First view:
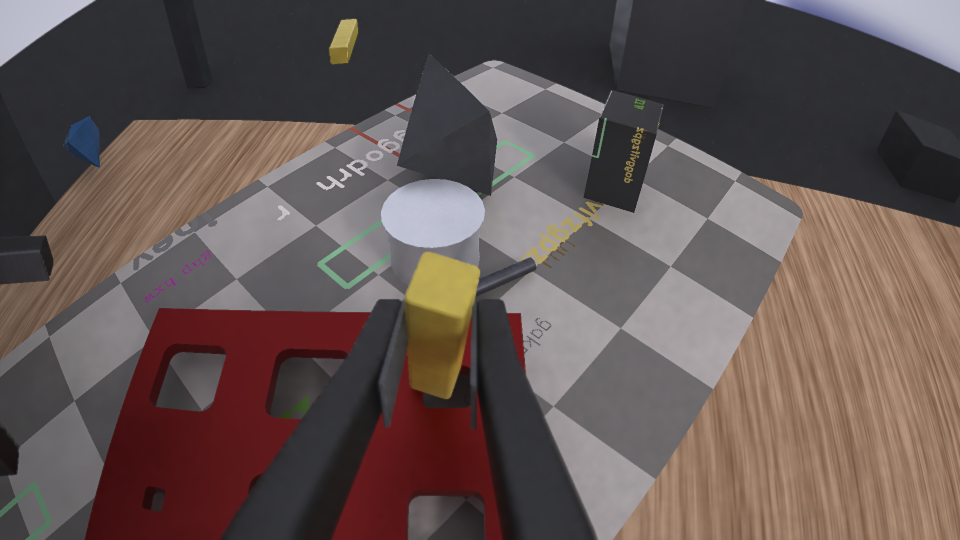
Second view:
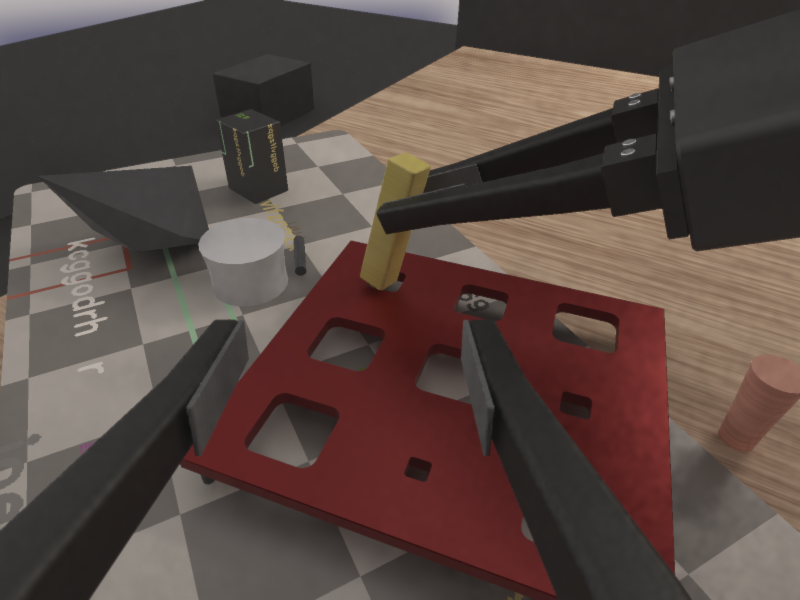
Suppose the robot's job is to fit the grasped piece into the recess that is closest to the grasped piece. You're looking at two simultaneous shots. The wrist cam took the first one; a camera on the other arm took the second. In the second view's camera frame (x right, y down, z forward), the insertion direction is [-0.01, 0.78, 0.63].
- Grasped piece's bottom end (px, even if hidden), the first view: (435, 374)
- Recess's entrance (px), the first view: (447, 386)
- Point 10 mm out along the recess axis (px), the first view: (446, 372)
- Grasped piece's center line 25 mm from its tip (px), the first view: (437, 348)
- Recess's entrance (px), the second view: (386, 279)
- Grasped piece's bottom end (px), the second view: (378, 278)
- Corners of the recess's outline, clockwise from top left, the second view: (377, 267), (407, 274), (396, 293), (365, 285)
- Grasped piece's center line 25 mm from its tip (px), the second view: (388, 239)
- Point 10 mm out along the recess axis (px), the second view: (386, 264)
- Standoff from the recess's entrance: 3 mm
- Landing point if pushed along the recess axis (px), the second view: (378, 282)
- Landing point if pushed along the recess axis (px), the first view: (435, 378)

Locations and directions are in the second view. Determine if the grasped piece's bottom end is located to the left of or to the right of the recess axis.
Left

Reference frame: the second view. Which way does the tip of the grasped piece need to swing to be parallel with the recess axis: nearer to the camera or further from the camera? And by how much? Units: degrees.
0°

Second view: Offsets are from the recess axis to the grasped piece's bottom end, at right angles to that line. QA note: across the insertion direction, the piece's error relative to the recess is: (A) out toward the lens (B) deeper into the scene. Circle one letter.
A

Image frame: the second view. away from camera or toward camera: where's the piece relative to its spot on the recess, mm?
toward camera, 3 mm

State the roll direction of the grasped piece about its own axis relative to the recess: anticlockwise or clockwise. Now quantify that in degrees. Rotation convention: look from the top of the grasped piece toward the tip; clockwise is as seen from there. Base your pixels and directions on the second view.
17° clockwise

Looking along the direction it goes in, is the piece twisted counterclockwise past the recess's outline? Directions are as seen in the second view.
No.

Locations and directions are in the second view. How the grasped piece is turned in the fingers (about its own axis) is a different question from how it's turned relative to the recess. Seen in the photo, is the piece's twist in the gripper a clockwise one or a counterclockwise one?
It's a clockwise twist.

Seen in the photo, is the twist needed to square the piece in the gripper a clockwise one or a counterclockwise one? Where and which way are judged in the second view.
It's a counterclockwise twist.

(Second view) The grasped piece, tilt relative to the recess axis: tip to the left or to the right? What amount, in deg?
12° left

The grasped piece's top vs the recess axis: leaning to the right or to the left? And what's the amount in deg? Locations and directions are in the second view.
12° right
